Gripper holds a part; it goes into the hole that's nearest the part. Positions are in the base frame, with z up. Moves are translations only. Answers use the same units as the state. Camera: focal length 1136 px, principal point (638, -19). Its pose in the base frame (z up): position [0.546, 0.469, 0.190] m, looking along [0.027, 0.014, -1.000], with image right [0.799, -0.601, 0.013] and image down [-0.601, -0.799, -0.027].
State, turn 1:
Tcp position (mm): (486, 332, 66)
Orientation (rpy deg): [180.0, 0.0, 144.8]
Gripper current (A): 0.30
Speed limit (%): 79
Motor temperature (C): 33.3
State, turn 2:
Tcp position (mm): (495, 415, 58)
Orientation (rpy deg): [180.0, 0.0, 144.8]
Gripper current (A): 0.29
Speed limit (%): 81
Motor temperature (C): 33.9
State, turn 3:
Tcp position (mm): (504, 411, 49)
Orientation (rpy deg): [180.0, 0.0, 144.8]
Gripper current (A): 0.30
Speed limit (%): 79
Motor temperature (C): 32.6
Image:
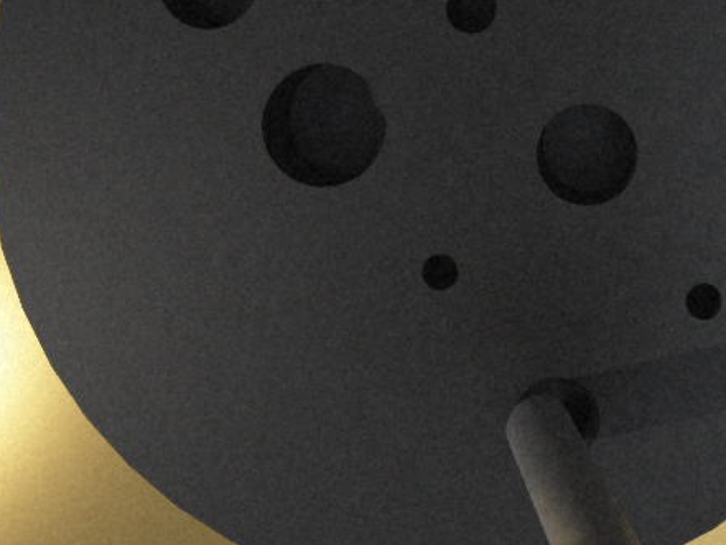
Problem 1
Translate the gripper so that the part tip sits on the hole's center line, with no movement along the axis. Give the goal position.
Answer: (506, 409, 49)
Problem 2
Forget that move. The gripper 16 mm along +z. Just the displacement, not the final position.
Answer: (0, 0, 16)
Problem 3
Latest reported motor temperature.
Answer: 32.6 C
